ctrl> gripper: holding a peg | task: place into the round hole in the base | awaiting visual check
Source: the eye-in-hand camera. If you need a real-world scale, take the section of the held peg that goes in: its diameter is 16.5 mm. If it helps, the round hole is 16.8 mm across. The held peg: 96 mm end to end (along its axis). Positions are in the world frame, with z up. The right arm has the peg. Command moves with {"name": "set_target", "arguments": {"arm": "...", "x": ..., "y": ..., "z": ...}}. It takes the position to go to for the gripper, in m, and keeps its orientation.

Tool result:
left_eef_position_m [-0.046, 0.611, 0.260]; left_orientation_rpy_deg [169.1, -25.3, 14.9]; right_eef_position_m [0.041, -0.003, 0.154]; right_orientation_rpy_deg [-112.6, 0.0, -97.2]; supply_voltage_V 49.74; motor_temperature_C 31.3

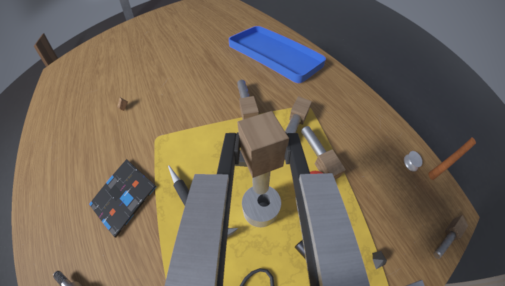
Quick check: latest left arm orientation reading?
[169.1, -25.3, 14.9]

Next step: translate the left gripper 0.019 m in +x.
{"name": "set_target", "arguments": {"arm": "left", "x": -0.027, "y": 0.611, "z": 0.260}}
